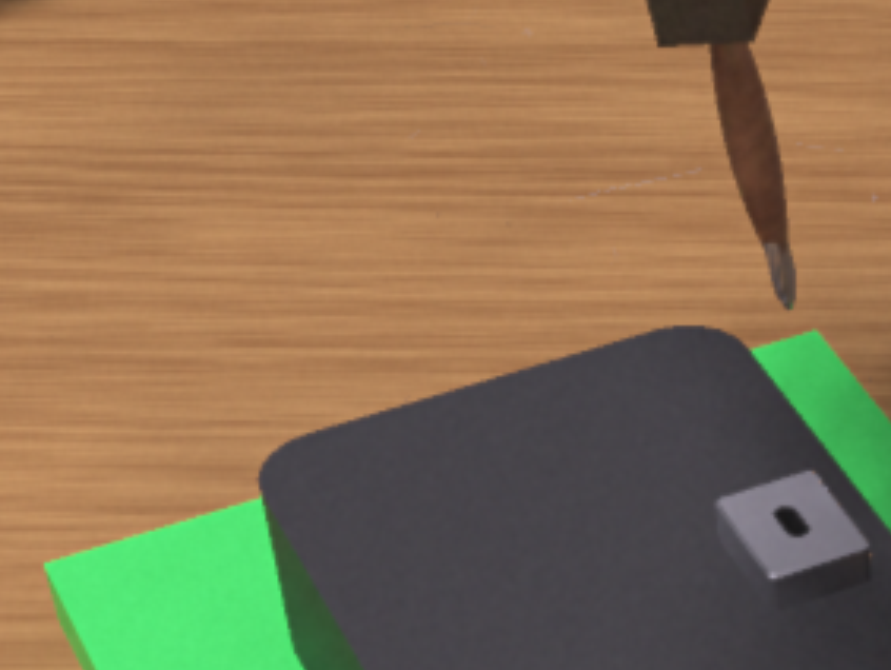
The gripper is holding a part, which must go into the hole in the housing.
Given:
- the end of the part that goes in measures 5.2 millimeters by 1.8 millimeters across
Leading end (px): [790, 304]
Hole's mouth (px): [791, 521]
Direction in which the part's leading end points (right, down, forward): [0.15, 0.70, 0.70]
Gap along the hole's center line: 29.4 mm
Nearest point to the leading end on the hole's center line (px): [777, 318]
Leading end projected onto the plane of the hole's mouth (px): [803, 507]
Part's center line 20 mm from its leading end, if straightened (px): [781, 154]
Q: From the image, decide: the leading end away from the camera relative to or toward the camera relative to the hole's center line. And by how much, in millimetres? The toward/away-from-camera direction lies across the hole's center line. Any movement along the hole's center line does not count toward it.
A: Away, 2.6 mm
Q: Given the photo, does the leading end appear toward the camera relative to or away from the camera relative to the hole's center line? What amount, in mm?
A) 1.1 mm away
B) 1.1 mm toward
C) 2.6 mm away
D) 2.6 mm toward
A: C
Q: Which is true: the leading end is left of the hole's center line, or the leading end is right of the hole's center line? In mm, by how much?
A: Right, 1.6 mm
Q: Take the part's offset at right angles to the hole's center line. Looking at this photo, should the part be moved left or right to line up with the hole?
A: It should be moved left.
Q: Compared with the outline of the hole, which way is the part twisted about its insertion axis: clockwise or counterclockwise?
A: It's twisted clockwise.
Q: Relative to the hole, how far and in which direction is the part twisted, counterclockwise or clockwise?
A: It's twisted 36° clockwise.
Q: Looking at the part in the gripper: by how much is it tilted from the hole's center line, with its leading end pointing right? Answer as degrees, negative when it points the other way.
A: +8
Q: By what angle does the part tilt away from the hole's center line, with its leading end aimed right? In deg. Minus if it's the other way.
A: +8
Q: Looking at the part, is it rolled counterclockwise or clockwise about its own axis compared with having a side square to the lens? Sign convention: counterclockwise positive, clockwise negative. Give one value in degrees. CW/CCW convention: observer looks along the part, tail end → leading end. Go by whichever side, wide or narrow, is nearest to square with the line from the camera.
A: -19
